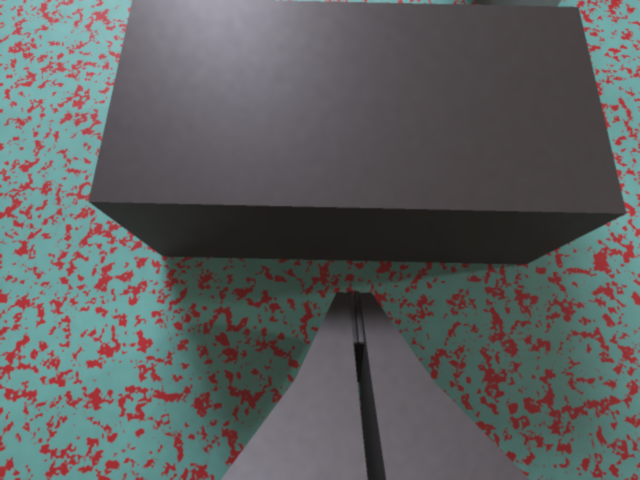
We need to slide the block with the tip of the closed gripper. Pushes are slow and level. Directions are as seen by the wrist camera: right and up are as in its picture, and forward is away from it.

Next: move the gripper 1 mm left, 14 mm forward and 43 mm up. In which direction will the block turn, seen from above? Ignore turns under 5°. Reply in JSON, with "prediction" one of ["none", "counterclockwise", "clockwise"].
{"prediction": "none"}

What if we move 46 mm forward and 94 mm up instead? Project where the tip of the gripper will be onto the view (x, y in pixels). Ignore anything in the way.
(343, 60)

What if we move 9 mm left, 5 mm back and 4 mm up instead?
(322, 300)

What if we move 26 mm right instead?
(438, 310)
